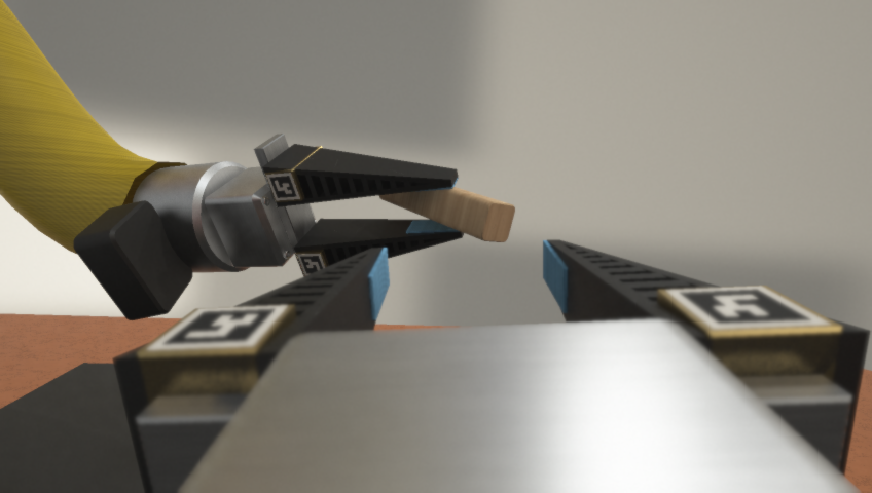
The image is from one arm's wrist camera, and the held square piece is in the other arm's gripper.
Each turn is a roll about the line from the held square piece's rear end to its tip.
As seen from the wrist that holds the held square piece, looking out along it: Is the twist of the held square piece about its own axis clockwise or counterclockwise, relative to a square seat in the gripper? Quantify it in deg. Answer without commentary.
Counterclockwise, 30°
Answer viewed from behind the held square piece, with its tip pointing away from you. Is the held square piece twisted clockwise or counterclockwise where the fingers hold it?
Counterclockwise
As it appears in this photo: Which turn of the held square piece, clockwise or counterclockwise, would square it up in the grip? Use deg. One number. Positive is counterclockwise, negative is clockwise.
30
